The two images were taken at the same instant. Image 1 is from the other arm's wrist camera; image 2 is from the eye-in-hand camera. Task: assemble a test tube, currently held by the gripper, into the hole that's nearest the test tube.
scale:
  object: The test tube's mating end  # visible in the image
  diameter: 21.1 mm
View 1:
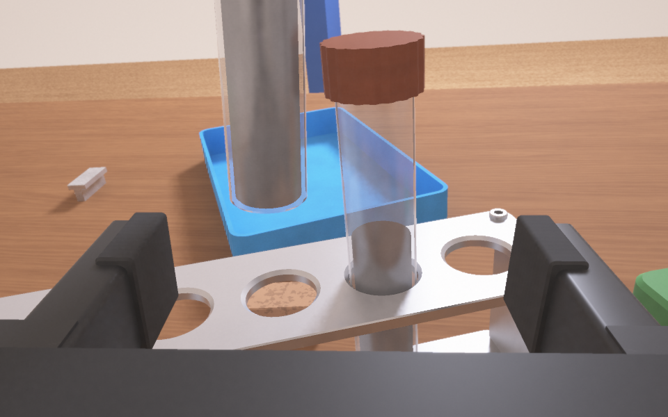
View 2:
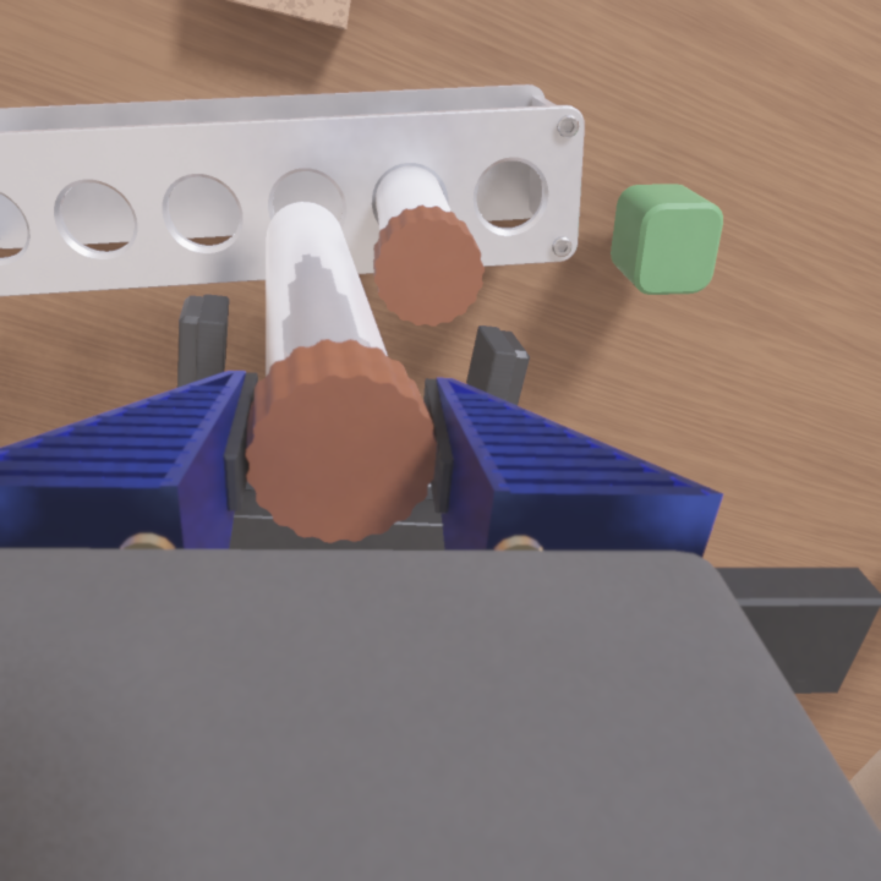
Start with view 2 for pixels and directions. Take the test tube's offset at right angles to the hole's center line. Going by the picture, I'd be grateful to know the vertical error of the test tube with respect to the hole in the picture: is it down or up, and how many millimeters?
Down, 1.0 mm
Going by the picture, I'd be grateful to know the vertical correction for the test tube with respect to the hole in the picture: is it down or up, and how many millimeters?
Up, 1.0 mm
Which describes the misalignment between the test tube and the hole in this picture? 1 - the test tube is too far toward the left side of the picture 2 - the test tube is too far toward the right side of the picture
2
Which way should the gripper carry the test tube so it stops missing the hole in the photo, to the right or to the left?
It should carry it to the left.
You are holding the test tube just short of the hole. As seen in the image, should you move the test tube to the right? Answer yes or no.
No
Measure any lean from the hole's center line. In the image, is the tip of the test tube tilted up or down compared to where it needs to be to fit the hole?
down
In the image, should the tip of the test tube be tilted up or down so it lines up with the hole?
up
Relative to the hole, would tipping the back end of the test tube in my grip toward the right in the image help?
No
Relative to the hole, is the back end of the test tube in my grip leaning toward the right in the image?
Yes
